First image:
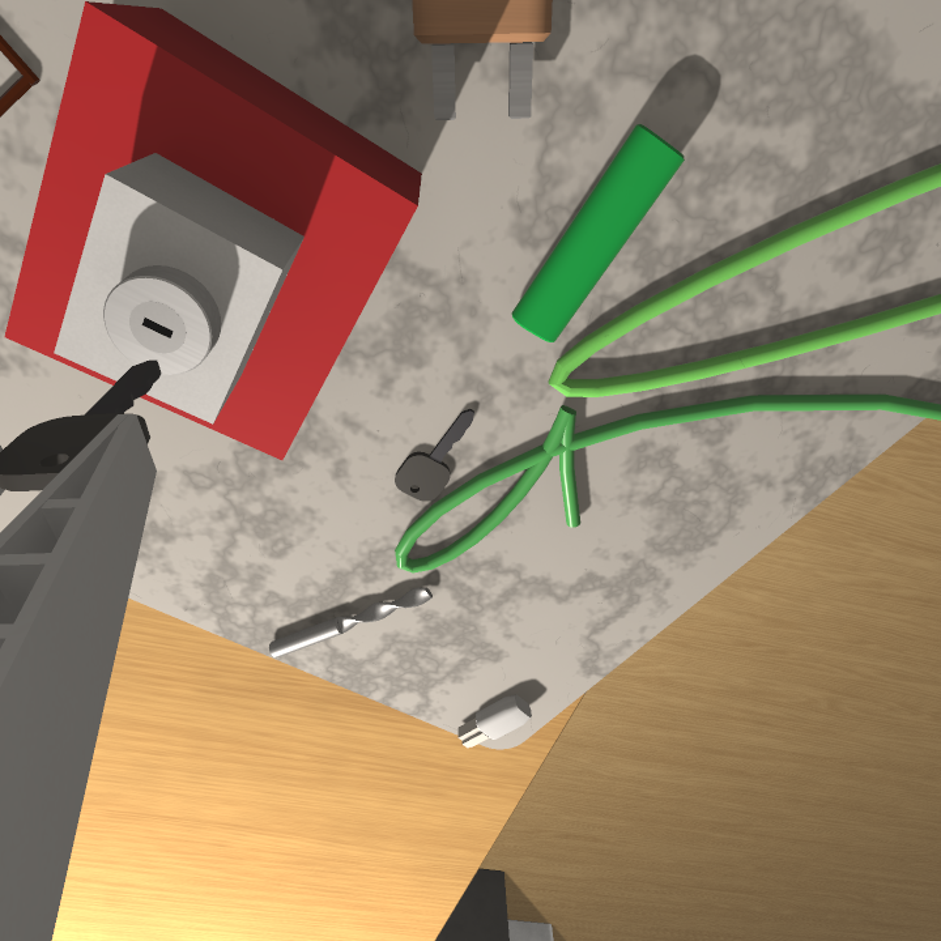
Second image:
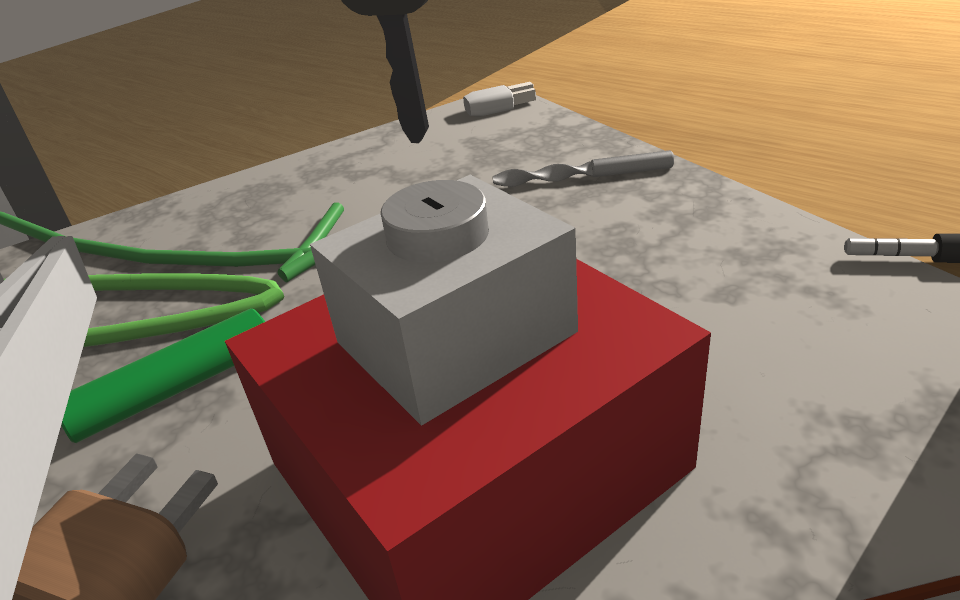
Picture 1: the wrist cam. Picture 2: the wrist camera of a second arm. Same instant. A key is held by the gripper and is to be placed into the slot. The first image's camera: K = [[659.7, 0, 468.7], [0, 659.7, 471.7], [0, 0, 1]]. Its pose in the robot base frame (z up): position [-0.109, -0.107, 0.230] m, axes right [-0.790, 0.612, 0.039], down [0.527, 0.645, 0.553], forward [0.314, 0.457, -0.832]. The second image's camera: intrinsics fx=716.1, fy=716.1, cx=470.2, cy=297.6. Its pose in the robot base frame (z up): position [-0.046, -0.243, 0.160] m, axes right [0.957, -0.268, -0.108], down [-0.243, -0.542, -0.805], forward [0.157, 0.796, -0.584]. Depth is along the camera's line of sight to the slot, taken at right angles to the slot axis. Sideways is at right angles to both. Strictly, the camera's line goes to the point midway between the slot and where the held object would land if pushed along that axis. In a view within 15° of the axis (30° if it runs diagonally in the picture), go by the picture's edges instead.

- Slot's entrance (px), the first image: (157, 328)
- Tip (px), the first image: (153, 364)
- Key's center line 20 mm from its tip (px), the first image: (116, 404)
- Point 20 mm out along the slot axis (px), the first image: (122, 365)
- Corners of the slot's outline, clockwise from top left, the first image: (144, 317), (173, 331), (170, 338), (141, 325)
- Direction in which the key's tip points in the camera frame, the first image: [-0.06, -0.51, 0.86]
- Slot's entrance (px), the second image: (432, 203)
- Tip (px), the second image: (416, 141)
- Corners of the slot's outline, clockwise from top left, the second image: (420, 200), (428, 197), (444, 206), (436, 210)
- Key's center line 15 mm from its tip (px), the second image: (402, 73)
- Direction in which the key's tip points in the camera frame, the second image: [0.15, 0.78, 0.61]
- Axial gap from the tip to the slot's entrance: 13 mm
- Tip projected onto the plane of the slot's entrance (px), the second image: (425, 196)
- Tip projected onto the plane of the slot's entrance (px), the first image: (174, 340)

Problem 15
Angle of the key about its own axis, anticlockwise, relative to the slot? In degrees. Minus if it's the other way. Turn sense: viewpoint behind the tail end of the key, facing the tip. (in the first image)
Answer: 32.6

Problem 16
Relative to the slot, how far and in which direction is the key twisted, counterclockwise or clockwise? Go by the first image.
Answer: It's twisted 32.6° counterclockwise.

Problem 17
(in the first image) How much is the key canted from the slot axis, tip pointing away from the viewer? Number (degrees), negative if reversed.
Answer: 2.8
